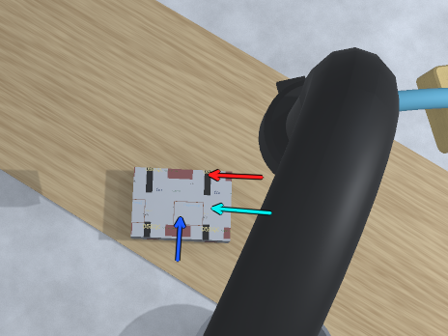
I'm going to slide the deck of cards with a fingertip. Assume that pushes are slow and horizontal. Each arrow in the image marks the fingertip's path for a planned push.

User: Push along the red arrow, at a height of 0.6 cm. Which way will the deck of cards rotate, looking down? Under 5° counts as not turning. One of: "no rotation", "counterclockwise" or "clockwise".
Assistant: counterclockwise
